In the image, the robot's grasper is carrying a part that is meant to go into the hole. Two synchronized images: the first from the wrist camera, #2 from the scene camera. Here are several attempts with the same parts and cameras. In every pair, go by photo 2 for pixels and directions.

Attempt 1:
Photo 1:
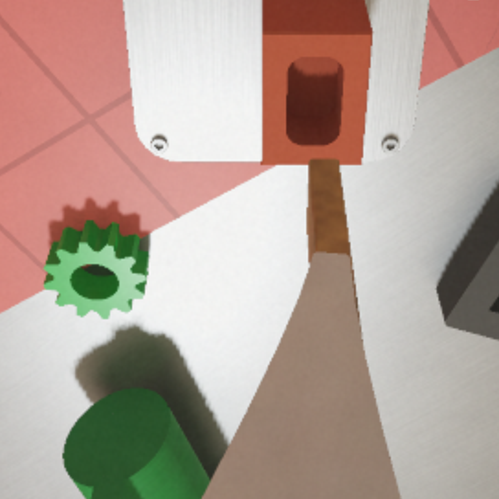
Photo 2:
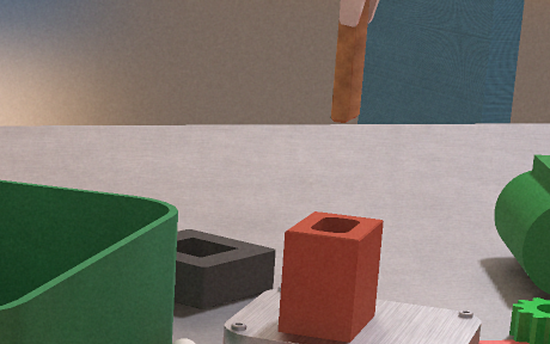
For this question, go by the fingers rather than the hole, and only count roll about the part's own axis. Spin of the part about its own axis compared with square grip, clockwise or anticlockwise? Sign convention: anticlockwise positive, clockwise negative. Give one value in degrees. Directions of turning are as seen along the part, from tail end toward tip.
0.0
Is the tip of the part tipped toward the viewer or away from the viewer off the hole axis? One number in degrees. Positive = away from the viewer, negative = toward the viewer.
+0.1
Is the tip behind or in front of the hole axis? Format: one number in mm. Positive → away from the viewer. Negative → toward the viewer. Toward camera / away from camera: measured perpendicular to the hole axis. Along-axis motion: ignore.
0

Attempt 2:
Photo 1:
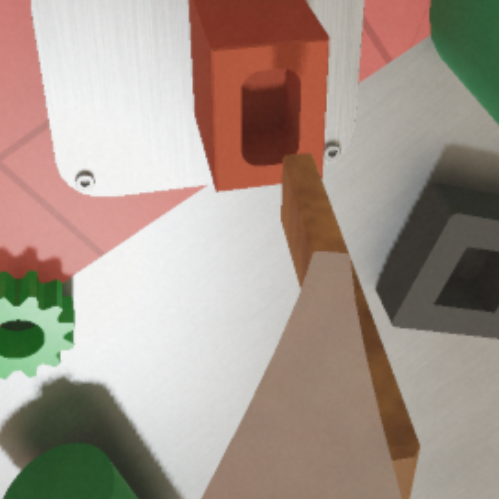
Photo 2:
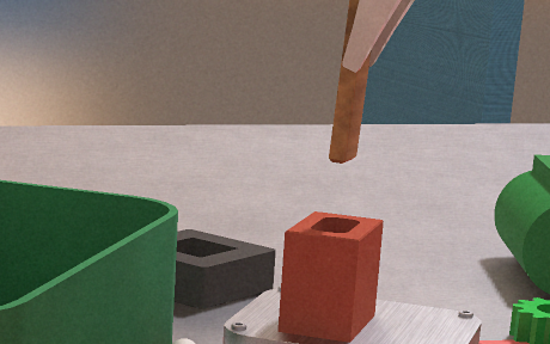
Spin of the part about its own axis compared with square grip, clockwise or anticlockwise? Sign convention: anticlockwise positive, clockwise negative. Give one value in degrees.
-0.1
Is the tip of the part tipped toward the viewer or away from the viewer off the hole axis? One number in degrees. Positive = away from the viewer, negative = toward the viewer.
-1.8
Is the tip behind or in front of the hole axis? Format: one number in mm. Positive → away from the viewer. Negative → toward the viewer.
+2

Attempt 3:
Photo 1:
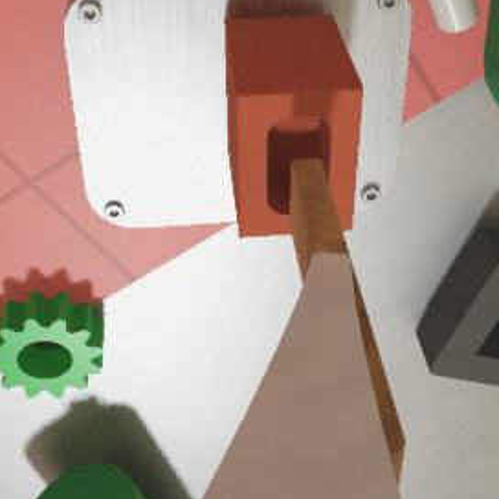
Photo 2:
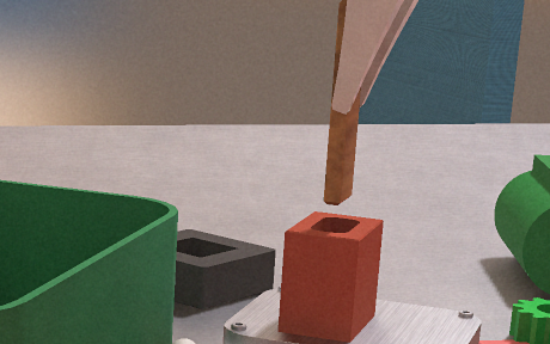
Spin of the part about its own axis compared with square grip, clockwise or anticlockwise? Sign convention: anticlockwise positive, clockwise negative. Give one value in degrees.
0.0
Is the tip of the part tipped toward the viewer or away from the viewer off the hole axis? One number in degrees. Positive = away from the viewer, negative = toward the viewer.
0.0
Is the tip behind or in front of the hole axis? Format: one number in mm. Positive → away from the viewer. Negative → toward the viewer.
0
